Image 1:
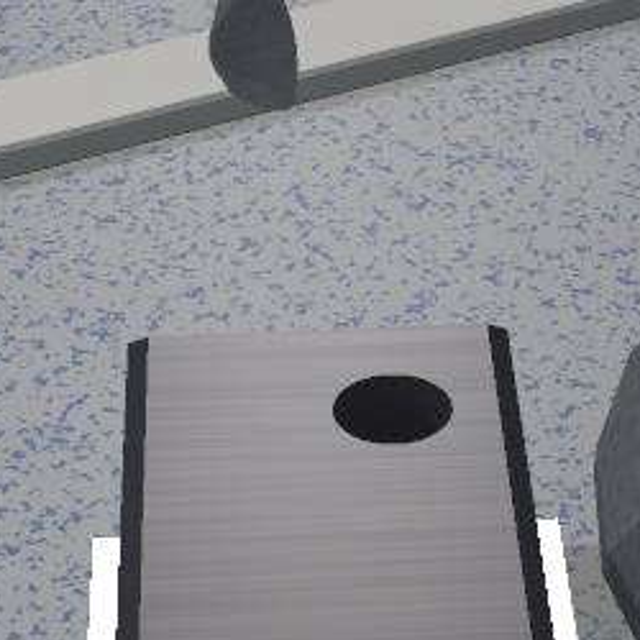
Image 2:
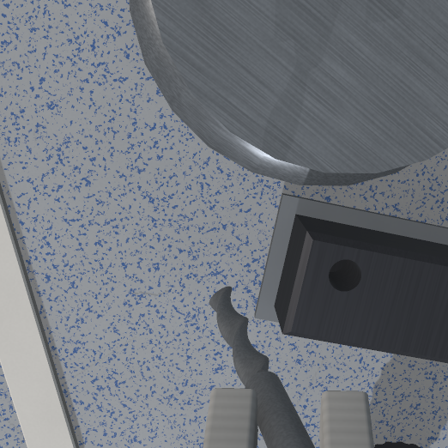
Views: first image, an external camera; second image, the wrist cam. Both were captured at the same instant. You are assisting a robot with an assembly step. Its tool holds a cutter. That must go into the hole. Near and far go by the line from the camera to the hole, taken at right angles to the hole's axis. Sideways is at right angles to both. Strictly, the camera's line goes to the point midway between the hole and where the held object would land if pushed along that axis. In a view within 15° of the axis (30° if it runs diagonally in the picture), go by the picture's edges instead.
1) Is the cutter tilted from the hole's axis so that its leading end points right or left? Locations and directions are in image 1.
right
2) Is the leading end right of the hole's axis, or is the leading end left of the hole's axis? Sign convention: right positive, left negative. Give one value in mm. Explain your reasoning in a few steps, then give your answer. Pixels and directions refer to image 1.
Leading end at (259, 91), hole at (392, 408)
Gap along the axis ≈ 9.6 mm
Pushed straight in, it lands at (264, 187)
Its miss has a component of 117.8 px left
Scale that way ≈ 11.75 px/mm
Offset = 117.8 / 11.75 = 10.0 mm
Final answer: -10.0
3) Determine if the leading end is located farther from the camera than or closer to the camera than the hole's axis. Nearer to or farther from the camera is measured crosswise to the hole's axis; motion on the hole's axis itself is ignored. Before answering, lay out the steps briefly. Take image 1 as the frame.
Image 1: leading end at (259, 91), hole at (392, 408)
Image 2: leading end at (220, 295), hole at (345, 275)
Let g be the gap along the axis, d the offset away from image 1's camera, and s the offset to the right in image 1
s ≈ -10.0 mm
In image 1 it looks 27.8 mm out along the axis: 0.82 g + 0.58 d + 0.02 s = 27.8
In image 2 it looks -15.1 mm out along the axis: 0.35 g - 0.71 d - 0.61 s = -15.1
Solving: g = 9.7 mm, d = 34.6 mm
Final answer: farther
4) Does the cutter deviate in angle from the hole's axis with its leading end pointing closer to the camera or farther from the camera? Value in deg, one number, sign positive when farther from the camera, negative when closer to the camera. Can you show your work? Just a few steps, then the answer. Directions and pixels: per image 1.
If it were straight, the cutter would be seen about 62° from end-on
It's seen about 50° from end-on
Its tail end leans 62 - 50 = 12° closer to the camera, so its leading end points farther from the camera
Final answer: +12
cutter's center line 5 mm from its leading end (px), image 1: (251, 45)
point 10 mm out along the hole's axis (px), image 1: (390, 303)
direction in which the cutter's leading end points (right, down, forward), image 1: [0.04, 0.58, 0.81]
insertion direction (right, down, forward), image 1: [-0.01, 0.74, 0.68]
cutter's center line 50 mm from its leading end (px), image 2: (269, 401)
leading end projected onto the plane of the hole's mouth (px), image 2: (220, 285)
